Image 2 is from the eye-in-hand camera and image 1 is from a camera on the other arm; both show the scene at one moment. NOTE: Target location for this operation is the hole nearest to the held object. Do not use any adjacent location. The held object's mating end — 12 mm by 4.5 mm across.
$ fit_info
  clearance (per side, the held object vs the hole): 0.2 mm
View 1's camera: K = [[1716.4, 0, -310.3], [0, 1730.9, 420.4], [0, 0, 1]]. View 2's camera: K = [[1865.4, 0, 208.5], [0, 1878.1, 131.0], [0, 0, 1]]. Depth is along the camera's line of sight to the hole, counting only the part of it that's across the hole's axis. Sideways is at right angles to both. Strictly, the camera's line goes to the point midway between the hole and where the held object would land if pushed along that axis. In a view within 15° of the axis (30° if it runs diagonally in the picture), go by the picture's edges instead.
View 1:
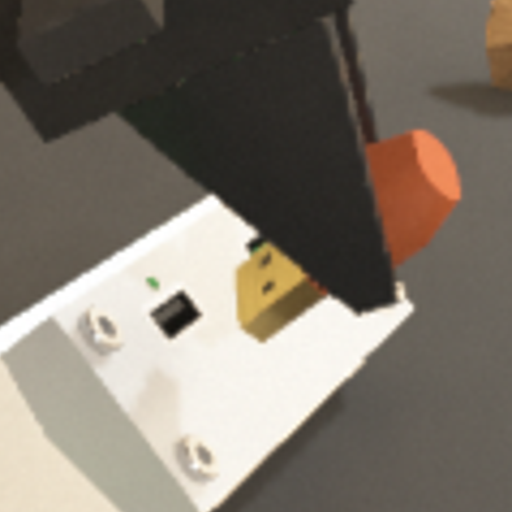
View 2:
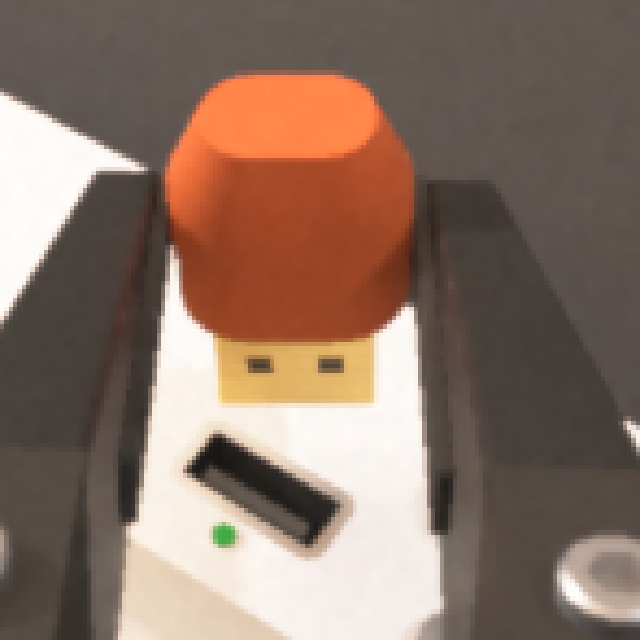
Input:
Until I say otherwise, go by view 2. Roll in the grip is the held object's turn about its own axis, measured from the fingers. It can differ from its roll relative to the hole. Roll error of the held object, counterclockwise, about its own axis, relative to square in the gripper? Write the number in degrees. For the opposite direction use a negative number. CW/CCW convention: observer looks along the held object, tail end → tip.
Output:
0.9
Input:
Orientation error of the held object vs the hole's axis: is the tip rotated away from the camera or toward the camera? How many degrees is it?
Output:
away, 0.8°
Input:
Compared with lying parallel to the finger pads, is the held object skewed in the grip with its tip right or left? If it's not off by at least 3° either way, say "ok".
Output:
ok
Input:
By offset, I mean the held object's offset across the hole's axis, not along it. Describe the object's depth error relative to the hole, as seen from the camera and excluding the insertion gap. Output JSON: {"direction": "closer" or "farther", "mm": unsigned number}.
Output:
{"direction": "farther", "mm": 4}
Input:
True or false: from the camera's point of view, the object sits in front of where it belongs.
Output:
False
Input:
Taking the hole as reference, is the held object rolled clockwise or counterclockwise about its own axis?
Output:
counterclockwise
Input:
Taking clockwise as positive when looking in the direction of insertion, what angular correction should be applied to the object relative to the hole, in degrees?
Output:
33.3°
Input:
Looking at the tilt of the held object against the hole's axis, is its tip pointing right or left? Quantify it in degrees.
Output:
right, 1.4°
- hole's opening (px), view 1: (175, 314)
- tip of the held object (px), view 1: (247, 307)
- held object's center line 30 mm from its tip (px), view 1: (434, 166)
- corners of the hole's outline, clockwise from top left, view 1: (146, 313), (182, 287), (204, 315), (168, 342)
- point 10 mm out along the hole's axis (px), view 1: (231, 273)
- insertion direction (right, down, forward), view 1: [-0.55, 0.49, 0.68]
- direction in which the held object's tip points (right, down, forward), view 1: [-0.54, 0.52, 0.66]
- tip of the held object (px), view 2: (297, 382)
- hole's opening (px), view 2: (261, 488)
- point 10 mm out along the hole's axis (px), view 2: (260, 416)
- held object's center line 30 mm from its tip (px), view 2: (287, 120)
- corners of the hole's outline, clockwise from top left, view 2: (215, 429), (343, 504), (310, 550), (180, 472)
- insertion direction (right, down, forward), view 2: [0.03, 0.68, 0.74]
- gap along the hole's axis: 9 mm
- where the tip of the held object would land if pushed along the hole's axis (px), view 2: (297, 447)
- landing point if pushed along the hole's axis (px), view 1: (196, 342)
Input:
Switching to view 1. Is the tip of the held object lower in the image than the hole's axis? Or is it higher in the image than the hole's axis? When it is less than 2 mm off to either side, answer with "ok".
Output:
lower
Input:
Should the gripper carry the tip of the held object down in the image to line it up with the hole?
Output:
no
